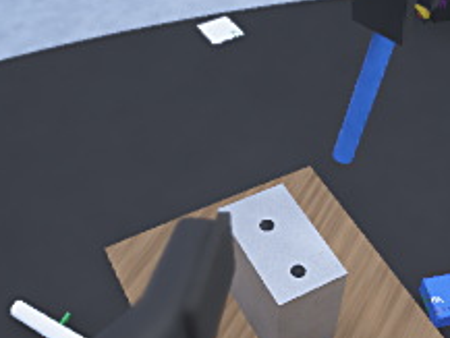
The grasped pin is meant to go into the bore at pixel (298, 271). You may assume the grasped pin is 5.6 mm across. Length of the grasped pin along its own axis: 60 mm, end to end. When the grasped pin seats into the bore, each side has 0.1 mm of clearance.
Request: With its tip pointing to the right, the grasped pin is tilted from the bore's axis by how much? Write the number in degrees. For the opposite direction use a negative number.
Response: -9

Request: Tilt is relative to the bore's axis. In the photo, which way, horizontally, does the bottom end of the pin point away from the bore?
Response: Left

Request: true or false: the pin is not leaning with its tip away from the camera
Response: true

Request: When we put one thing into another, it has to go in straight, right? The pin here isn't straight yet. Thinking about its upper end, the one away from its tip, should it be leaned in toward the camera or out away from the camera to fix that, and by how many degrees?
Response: In toward the camera, 8 degrees.

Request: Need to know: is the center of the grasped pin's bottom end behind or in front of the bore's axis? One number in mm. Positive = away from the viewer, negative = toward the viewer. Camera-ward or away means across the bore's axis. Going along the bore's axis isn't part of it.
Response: -4

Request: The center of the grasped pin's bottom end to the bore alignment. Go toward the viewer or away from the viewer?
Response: away

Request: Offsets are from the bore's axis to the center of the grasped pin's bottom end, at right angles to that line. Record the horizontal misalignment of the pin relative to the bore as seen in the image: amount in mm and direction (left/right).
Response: 9 mm right

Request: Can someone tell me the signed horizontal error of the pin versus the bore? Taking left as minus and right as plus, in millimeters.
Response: +9 mm
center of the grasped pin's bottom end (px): (342, 156)
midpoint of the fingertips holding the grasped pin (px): (396, 10)
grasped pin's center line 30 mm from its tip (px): (374, 66)
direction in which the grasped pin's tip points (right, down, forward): [-0.26, 0.69, 0.68]
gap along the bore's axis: 65 mm
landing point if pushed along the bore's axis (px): (322, 283)
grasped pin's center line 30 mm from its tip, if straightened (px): (356, 71)
